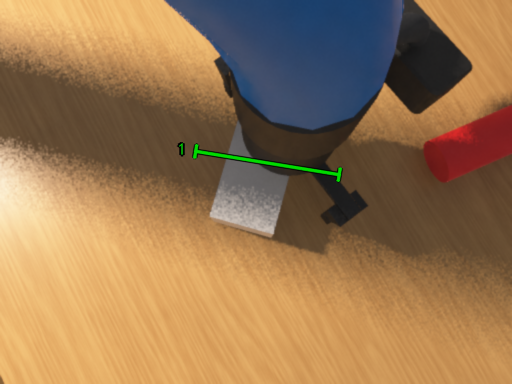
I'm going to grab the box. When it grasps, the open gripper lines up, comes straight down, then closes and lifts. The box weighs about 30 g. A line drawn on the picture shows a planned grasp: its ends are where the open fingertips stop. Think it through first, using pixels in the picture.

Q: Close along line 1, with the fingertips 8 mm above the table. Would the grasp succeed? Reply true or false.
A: Open fingertips: (195, 151) and (339, 174)
Way in: clear.
The fingers overlap it by 32 mm from their tips.
Width at the pads: 45 mm
Once gripped, the pads press on it about 5° from head-on.
Weight: about 30 g
Center of mass: (255, 181), 17 mm horizontally from the middle of where it's gripped
The pads can hold that.
Answer: true
